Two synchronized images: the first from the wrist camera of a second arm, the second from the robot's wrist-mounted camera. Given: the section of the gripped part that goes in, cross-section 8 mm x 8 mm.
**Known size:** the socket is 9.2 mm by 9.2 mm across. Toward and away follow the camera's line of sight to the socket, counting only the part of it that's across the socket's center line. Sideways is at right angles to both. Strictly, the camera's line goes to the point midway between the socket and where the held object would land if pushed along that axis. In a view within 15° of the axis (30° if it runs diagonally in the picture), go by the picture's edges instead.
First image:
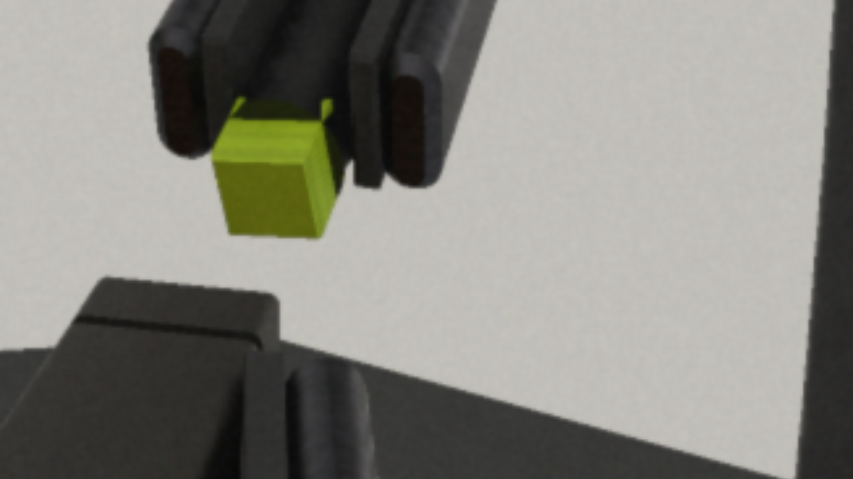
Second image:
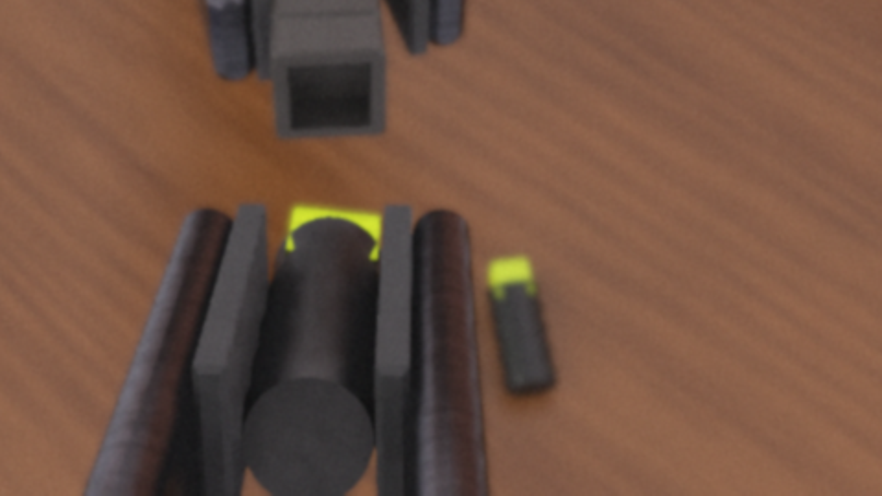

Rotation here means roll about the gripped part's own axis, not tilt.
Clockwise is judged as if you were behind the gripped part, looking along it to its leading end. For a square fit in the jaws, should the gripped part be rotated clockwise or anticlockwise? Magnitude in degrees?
7 degrees anticlockwise

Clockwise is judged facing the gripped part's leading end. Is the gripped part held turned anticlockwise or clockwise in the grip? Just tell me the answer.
Anticlockwise

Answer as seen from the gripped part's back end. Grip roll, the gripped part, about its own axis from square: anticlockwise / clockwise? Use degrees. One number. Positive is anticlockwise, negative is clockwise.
-7

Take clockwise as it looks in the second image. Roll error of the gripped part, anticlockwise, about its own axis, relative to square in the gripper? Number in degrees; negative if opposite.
-7
